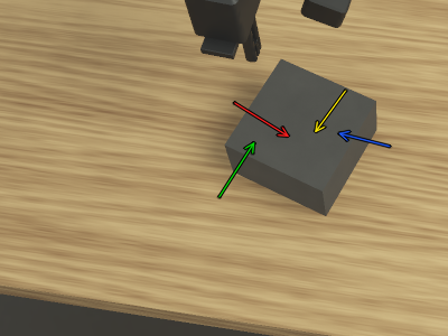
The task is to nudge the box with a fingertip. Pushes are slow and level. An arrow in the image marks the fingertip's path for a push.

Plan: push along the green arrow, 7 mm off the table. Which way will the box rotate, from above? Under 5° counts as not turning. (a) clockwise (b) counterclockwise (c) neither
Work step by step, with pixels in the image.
The push goes from (219, 196) to (253, 143).
In the image, it goes mostly up.
The center of mass is at (303, 137). Projected to the push's height, it's at (304, 146).
The push's line passes left of the center of mass.
Pushing up, left of the center of mass, turns it clockwise.
Answer: a
